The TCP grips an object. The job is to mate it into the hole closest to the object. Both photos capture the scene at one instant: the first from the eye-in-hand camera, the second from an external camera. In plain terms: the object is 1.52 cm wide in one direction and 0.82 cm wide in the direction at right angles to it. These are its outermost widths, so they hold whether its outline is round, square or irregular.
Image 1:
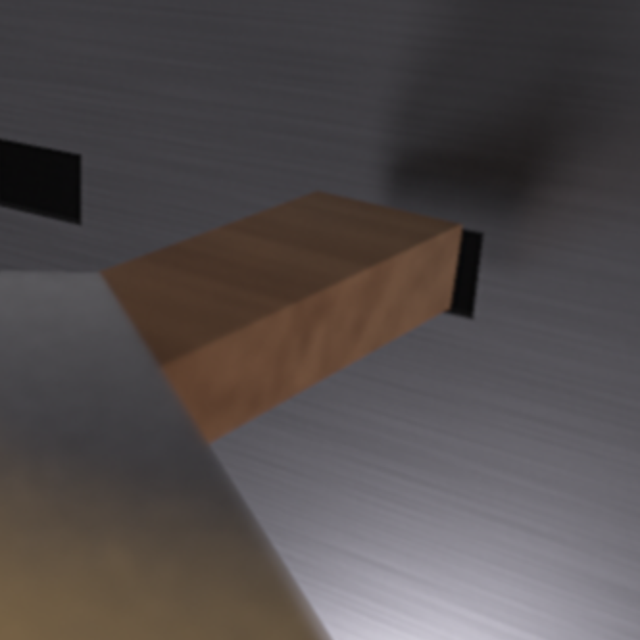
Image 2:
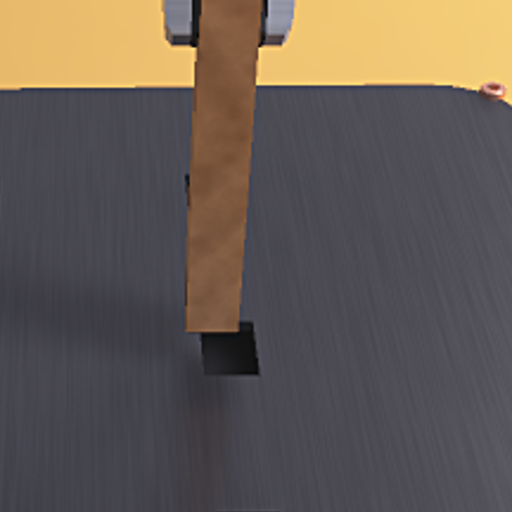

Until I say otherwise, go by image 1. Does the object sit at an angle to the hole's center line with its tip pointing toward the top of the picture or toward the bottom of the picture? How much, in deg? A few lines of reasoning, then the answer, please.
Tip at [385, 246]
30 mm back along its center line: [203, 329]
If it were straight, that would be at [203, 329]
The difference has a component of 0.0 px toward the bottom of the picture
At about 12.4 px/mm, that's 0.0 / 12.4 = 0.0 mm
Its rear end leans asin(0.0 / 30) = 0° that way
Final answer: 0°

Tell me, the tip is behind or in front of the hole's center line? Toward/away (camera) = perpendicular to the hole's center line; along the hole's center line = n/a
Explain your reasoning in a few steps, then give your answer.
Image 1: tip at [385, 246], hole at [404, 260]
Image 2: tip at [210, 309], hole at [228, 347]
Let g be the gap along the axis, d the offset away from image 1's camera, and s the offset downward in image 1
s ≈ -2.1 mm
In image 1 it looks 1.0 mm out along the axis: 0.51 g + 0.86 d + 0.01 s = 1.0
In image 2 it looks 5.9 mm out along the axis: 0.84 g - 0.42 d + 0.35 s = 5.9
Solving: g = 6.6 mm, d = -2.7 mm
Final answer: In front
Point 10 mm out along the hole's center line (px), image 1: [354, 284]
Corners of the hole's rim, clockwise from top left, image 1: [338, 204], [484, 232], [473, 319], [331, 285]
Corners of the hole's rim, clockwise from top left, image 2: [198, 321], [252, 321], [260, 375], [204, 375]
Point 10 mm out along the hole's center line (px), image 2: [232, 294]
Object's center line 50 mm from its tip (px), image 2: [228, 6]
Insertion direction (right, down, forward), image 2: [0.02, 0.74, 0.67]
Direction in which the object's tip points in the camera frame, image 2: [0.02, 0.74, 0.67]
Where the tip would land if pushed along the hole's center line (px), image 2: [208, 343]
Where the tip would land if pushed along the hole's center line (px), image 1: [417, 231]

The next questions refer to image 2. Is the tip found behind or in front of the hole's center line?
Behind

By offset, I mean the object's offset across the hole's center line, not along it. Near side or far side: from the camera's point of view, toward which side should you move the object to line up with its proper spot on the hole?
Near side

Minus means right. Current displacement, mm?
3.4 mm
